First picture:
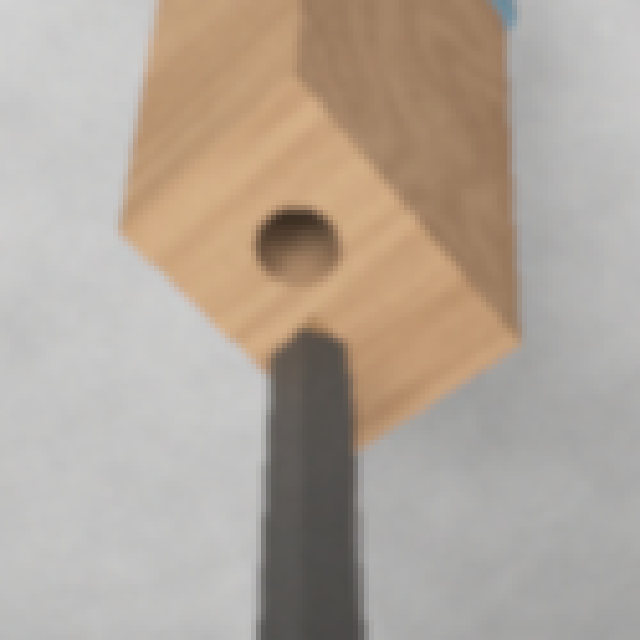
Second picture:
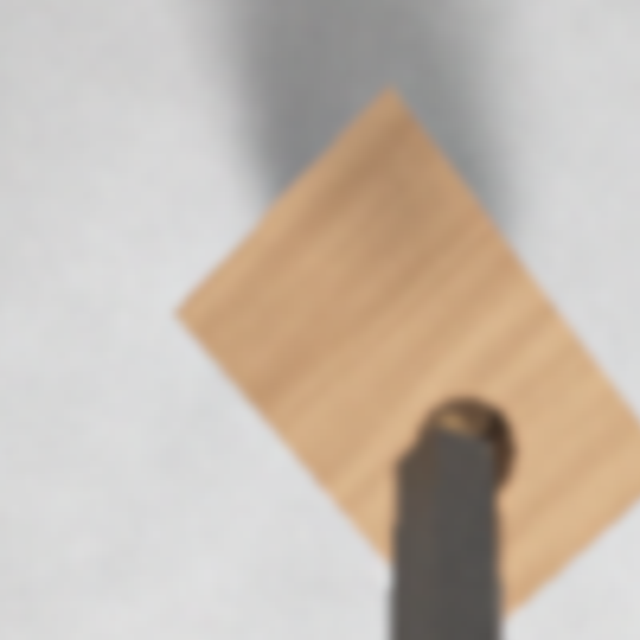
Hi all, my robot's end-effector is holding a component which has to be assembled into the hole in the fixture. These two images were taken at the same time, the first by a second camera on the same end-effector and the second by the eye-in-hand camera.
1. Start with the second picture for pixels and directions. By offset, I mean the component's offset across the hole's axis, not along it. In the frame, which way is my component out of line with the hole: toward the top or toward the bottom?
top
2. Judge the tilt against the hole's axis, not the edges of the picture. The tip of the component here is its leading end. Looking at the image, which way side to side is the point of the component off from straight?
Right
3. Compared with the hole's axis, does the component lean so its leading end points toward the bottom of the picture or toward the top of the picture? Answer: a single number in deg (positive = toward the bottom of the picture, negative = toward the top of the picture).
-14.9
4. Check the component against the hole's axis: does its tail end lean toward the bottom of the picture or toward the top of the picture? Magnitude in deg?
14.9 deg down
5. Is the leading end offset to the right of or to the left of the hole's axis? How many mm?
2 mm left
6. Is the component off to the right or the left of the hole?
It's off to the left.
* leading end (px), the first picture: [312, 319]
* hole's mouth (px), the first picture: [297, 247]
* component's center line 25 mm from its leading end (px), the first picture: [312, 430]
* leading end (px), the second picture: [448, 415]
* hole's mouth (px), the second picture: [465, 453]
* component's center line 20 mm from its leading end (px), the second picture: [448, 523]
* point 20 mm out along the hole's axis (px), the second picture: [477, 489]
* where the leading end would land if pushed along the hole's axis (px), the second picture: [445, 406]
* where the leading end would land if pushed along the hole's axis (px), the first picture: [314, 280]
